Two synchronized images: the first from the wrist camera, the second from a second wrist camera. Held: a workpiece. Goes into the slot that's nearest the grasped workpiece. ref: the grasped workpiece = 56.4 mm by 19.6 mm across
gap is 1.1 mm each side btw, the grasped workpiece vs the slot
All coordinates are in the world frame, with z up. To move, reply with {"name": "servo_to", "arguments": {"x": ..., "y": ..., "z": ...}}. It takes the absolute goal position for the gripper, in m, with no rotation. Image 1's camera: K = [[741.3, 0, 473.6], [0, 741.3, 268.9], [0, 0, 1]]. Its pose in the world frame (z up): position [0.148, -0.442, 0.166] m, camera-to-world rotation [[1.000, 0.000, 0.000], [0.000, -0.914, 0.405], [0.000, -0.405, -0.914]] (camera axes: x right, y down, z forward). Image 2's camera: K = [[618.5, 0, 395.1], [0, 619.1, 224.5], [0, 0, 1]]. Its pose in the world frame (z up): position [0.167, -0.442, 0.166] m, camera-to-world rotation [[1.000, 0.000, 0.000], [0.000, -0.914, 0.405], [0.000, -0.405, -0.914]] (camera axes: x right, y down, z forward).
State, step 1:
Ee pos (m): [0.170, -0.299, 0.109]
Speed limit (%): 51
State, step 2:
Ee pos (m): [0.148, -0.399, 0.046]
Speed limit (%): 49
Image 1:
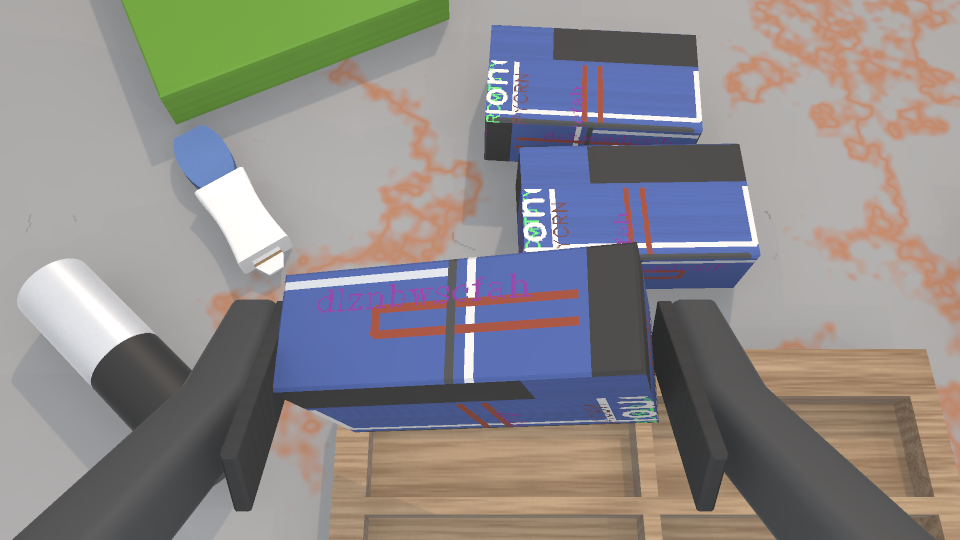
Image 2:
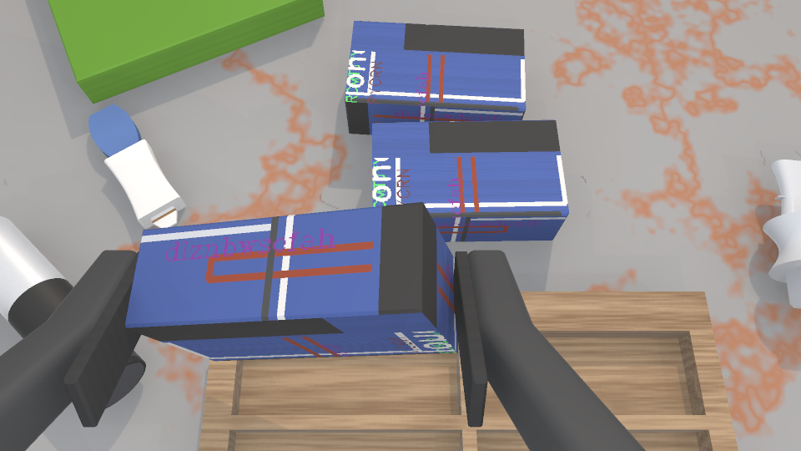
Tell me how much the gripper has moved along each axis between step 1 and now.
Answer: [-0.022, -0.100, -0.063]
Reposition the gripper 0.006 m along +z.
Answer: {"name": "servo_to", "arguments": {"x": 0.148, "y": -0.399, "z": 0.052}}
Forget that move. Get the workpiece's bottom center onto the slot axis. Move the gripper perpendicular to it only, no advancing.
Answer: {"name": "servo_to", "arguments": {"x": 0.149, "y": -0.406, "z": 0.046}}
